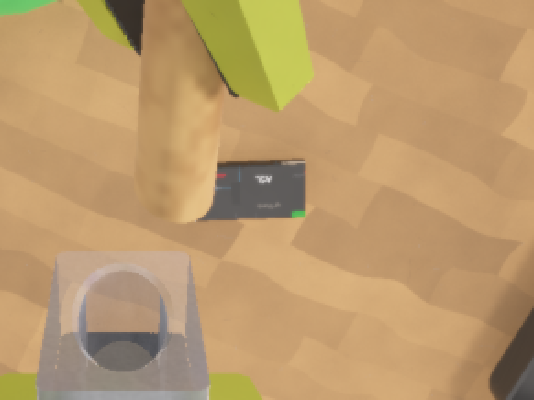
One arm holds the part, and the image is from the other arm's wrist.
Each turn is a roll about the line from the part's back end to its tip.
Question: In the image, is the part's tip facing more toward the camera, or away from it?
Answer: away

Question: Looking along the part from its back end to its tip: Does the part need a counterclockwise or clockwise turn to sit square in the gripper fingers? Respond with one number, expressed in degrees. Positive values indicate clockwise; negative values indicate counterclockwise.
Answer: -31
